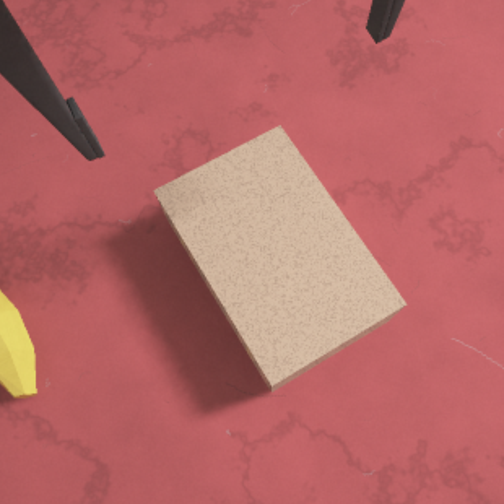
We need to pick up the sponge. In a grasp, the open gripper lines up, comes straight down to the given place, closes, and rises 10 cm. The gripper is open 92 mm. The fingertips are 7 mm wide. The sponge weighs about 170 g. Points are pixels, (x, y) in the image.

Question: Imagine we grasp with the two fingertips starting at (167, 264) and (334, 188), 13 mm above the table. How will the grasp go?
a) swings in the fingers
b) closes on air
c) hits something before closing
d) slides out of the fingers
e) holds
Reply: e
